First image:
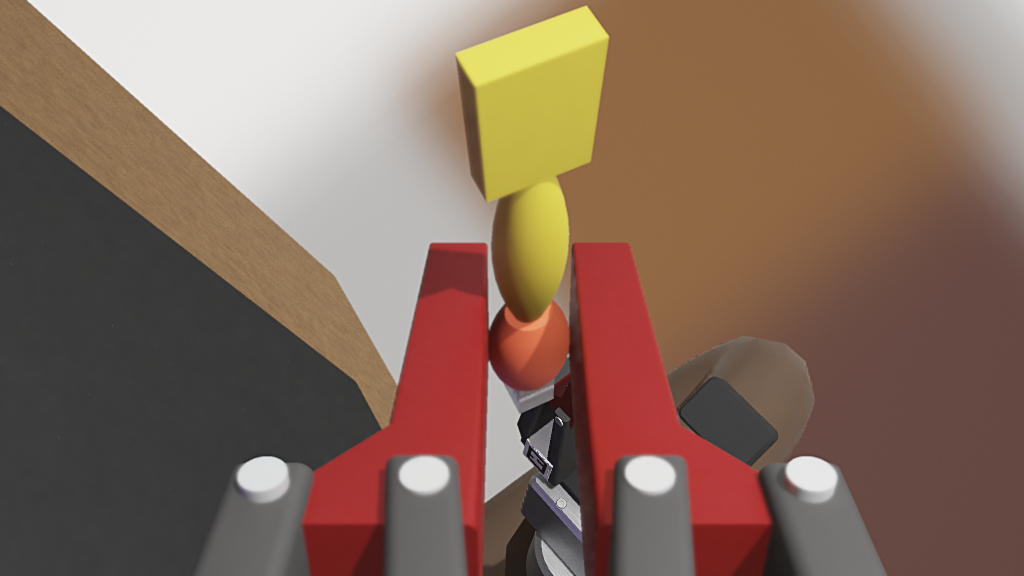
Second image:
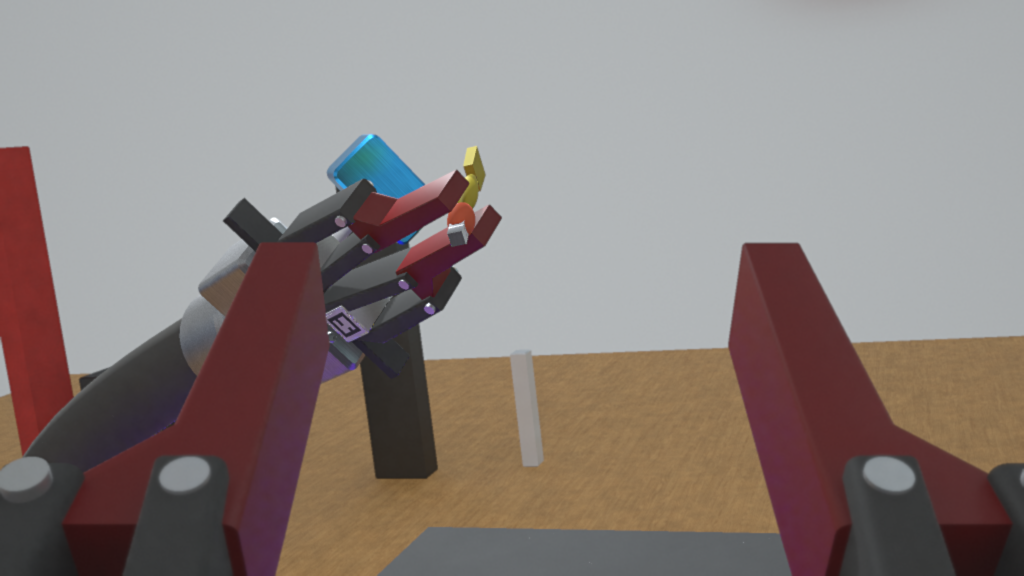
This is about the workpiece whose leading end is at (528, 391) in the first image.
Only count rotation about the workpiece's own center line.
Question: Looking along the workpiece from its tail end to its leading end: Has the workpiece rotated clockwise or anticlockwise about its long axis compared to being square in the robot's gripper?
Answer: anticlockwise

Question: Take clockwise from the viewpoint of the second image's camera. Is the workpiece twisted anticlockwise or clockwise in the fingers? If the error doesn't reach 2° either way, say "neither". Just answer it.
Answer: clockwise

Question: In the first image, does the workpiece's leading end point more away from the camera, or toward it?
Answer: away

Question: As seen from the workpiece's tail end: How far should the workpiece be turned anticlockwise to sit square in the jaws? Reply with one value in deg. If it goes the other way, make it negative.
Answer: -26
